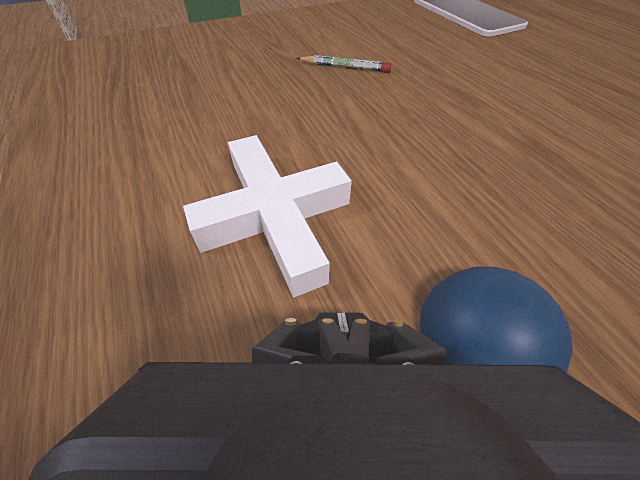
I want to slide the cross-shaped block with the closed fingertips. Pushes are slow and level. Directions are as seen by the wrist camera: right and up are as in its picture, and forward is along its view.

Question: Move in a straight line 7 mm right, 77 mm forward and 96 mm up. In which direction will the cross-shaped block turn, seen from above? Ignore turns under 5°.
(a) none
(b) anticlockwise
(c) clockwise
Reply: b
